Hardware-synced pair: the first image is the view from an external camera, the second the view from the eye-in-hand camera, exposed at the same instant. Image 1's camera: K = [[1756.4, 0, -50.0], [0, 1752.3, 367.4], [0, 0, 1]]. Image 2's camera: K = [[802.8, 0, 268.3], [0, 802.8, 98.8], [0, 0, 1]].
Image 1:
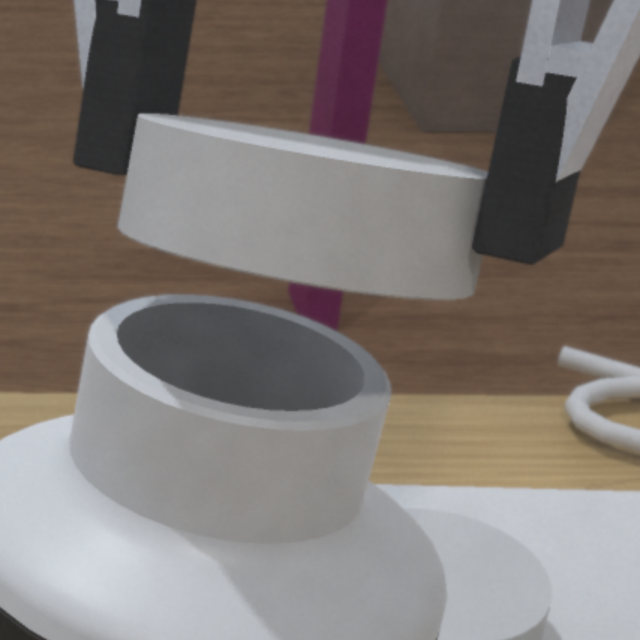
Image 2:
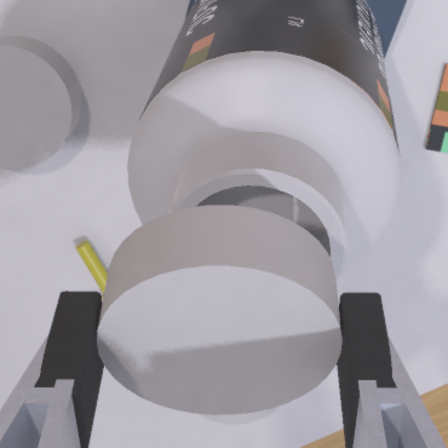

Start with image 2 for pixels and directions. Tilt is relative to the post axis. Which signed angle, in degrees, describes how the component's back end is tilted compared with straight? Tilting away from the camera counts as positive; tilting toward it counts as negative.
+11°
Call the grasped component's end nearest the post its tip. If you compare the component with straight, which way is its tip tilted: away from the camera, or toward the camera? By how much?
Toward the camera, 11 degrees
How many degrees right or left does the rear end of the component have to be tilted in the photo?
6° left.
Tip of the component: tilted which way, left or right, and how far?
6° to the left
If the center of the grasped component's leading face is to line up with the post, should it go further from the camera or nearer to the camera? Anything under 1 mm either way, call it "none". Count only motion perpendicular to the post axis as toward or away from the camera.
Further
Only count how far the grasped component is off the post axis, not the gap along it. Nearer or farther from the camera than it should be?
nearer
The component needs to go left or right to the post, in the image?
Right
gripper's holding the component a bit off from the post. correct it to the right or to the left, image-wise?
to the right
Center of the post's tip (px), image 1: (240, 353)
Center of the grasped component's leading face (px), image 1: (293, 259)
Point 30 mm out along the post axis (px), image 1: (288, 137)
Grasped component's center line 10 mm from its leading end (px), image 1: (309, 180)
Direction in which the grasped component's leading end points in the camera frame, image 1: [-0.16, 0.96, 0.21]
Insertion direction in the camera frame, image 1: [-0.13, 0.90, 0.42]
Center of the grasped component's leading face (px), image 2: (222, 284)
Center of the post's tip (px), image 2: (254, 250)
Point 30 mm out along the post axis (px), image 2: (241, 349)
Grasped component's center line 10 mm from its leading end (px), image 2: (220, 326)
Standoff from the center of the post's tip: 16.0 mm
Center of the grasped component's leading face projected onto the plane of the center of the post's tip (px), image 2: (230, 236)
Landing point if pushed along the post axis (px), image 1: (266, 373)
